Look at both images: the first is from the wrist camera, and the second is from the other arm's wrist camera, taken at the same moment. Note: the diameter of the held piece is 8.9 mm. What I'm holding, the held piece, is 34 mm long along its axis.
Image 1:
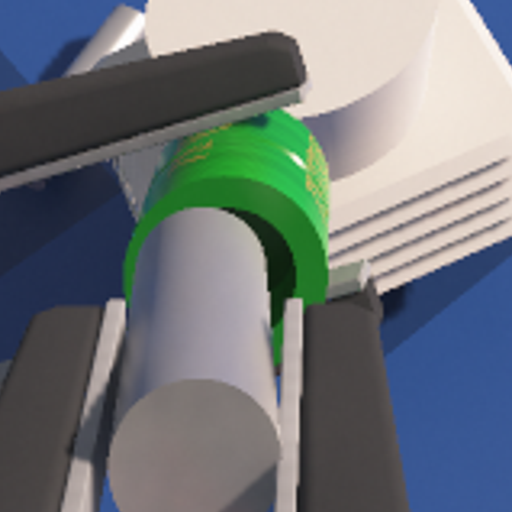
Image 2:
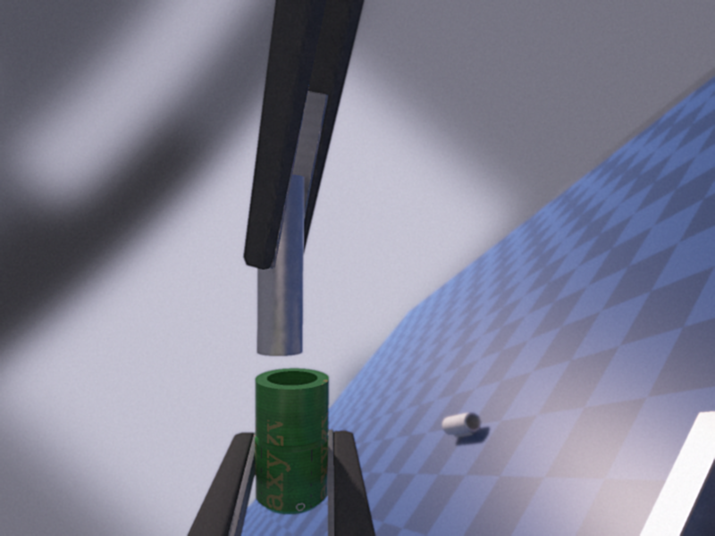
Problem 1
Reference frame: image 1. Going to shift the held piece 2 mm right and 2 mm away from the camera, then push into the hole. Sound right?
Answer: No. Tilt the held piece's rear end 3.2 deg left, pivoting on its tip. Then make that move, and guide it straight in.
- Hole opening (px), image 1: x=226, y=277
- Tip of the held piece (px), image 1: x=200, y=272
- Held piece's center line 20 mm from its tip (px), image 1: x=198, y=372
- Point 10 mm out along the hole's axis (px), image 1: x=217, y=325
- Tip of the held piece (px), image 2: x=279, y=352
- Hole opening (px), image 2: x=292, y=377
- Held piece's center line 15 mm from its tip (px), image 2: x=280, y=274
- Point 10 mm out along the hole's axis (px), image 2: x=292, y=327
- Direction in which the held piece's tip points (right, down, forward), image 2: [-0.01, 1.00, 0.03]
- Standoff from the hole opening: 5 mm
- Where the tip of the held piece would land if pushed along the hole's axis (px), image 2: x=279, y=378
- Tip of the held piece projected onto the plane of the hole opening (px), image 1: x=206, y=248
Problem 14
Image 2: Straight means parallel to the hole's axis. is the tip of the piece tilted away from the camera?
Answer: no
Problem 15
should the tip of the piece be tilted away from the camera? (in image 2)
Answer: yes
